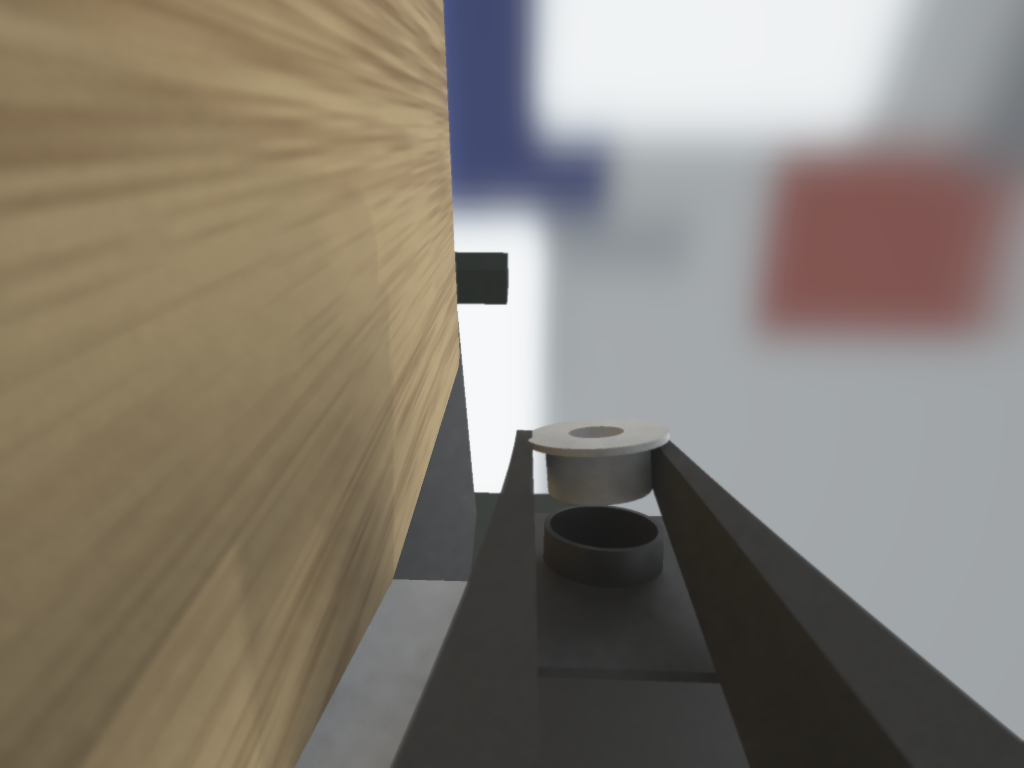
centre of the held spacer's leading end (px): (599, 487)
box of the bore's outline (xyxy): [550, 506, 658, 548]
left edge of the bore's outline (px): (550, 520)
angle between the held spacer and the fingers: 101°
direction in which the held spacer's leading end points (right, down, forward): [0.08, 0.99, 0.11]
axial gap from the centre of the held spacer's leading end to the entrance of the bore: 10 mm
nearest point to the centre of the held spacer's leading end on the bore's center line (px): (604, 492)
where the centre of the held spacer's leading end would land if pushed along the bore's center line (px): (598, 519)
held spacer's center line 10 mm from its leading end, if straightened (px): (600, 453)
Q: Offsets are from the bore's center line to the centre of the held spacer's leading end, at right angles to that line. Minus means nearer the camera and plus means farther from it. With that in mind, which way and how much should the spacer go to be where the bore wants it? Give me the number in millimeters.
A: -4 mm
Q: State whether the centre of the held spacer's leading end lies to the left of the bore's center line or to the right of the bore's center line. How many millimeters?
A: 1 mm left
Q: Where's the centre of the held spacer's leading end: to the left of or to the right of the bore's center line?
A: left
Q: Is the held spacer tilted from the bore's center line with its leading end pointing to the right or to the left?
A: right
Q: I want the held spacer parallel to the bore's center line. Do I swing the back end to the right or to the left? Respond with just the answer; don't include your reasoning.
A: right
